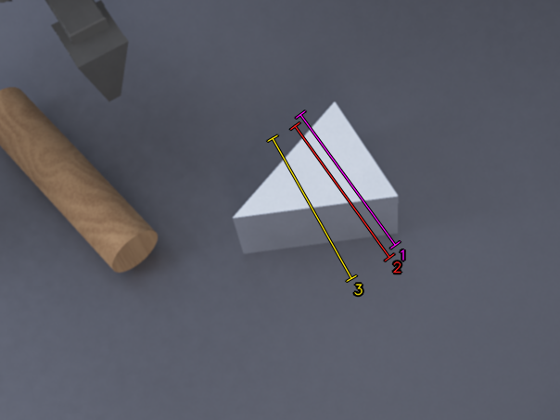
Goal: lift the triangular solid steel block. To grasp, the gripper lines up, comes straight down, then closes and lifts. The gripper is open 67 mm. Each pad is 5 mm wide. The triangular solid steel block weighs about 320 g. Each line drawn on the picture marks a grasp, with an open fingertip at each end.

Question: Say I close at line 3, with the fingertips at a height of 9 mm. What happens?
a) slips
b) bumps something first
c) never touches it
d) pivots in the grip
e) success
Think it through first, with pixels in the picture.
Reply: Open fingertips: [272, 138] and [351, 278]
Way in: clear.
The fingers overlap it by 23 mm from their tips.
Width at the pads: 29 mm
Once gripped, the pads press on it about 25° from head-on.
Weight: about 320 g
Center of mass: [324, 190], 6 mm horizontally from the middle of where it's gripped
The pads can hold that.
Answer: e
